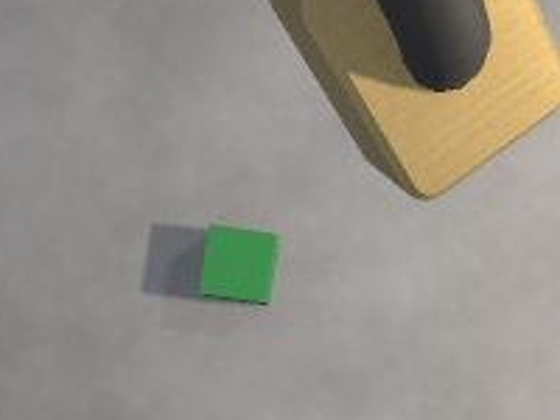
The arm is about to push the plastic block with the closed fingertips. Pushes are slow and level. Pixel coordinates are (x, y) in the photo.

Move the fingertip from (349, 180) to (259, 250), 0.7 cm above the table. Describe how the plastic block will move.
It slides along with almost no turn.
